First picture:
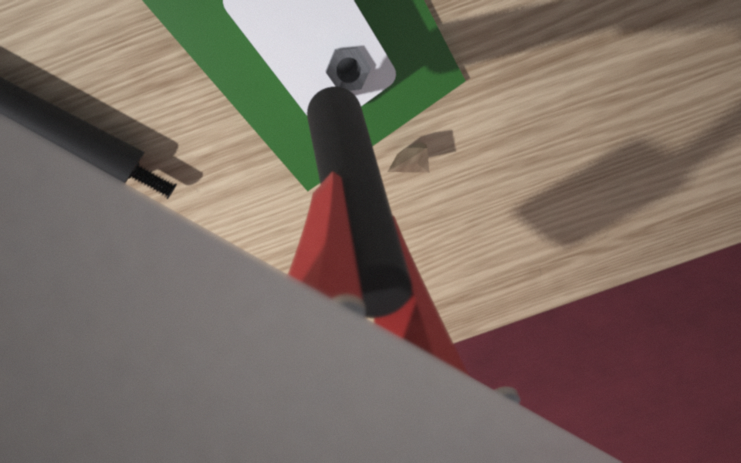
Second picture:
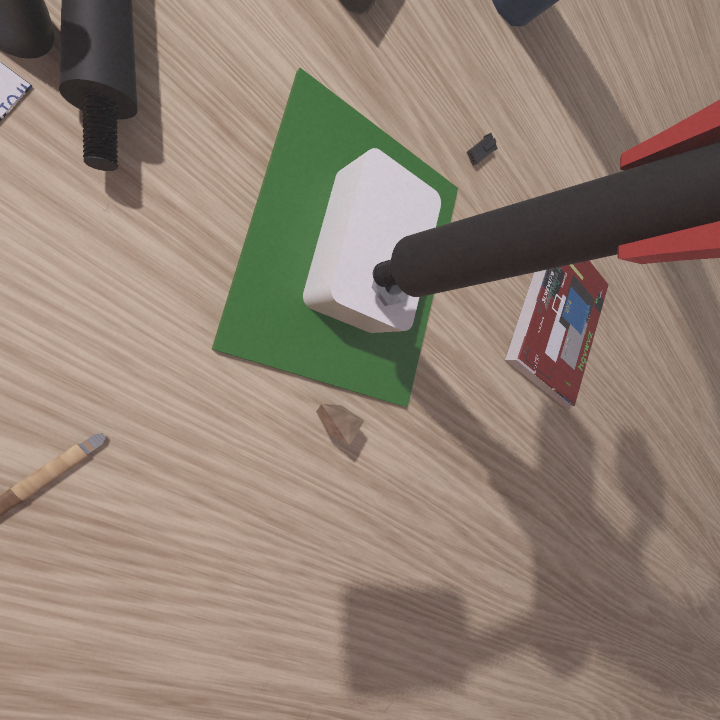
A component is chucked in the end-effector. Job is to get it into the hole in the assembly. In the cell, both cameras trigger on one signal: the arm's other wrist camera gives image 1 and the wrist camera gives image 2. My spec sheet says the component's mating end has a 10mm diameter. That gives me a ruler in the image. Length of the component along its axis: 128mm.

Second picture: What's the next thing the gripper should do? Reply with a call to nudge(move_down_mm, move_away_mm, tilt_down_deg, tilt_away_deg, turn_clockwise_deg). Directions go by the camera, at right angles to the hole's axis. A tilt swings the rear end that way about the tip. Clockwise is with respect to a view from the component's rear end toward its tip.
nudge(4.4, 12.6, 0, 3, 0)
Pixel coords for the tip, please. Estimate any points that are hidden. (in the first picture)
(330, 98)
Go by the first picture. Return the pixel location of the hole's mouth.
(348, 70)
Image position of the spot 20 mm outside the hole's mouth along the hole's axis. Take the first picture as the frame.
(354, 80)
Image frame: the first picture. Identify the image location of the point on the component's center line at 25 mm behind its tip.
(335, 117)
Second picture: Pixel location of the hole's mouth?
(394, 283)
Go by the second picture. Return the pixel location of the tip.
(382, 274)
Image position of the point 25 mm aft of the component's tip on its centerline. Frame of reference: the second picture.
(423, 264)
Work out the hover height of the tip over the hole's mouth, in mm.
9 mm
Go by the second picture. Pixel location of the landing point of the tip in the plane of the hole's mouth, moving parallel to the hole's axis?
(369, 278)
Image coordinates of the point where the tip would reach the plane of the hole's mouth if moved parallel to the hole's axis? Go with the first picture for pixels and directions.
(329, 93)
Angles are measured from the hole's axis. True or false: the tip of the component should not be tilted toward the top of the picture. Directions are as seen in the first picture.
True
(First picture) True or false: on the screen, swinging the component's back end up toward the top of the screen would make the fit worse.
False
